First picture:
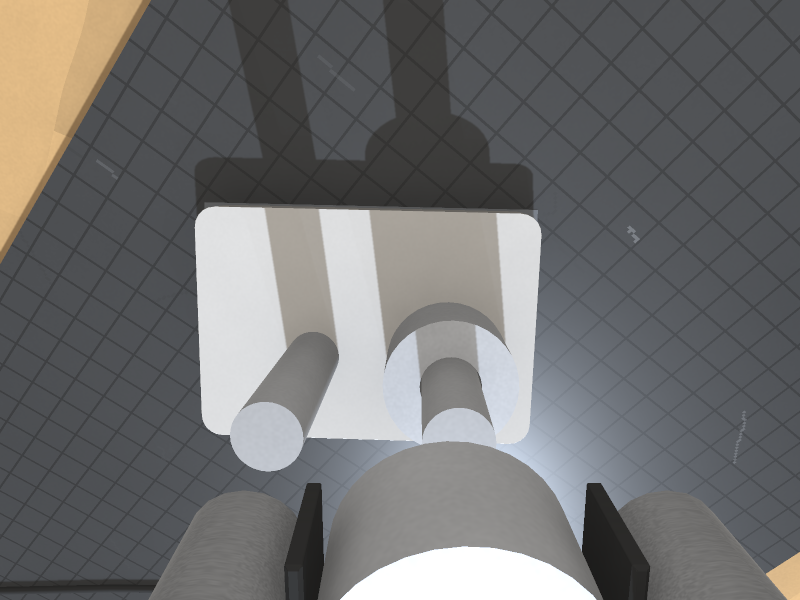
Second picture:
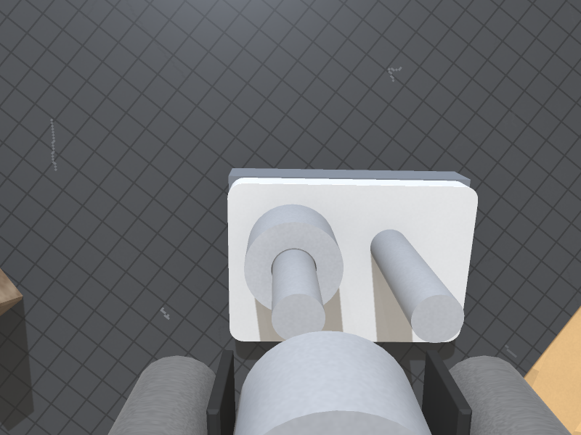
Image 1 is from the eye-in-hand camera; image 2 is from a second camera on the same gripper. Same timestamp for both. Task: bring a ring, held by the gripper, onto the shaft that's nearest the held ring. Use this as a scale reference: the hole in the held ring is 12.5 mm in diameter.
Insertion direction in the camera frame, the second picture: [-0.03, -0.28, 0.96]
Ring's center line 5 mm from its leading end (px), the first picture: (452, 579)
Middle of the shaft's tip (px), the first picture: (459, 443)
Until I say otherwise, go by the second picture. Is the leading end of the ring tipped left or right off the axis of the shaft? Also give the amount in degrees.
Right, 1.3 degrees
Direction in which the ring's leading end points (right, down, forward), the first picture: [0.00, -0.23, 0.97]
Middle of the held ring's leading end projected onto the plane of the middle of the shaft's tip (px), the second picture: (311, 317)
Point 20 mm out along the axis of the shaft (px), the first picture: (468, 506)
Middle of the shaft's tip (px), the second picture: (298, 318)
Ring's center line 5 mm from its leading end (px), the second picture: (328, 430)
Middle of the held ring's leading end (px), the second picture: (325, 409)
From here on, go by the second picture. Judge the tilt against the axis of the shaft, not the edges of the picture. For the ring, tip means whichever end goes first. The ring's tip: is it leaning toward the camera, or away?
away
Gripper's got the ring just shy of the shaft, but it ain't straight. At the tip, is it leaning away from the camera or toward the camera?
Away
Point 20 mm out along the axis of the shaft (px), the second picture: (303, 372)
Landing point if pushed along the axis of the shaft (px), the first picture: (440, 443)
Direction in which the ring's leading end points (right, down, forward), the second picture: [0.00, -0.23, 0.97]
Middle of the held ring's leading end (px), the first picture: (449, 551)
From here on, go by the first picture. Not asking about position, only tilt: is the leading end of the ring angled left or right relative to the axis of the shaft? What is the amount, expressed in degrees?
Left, 1.3 degrees
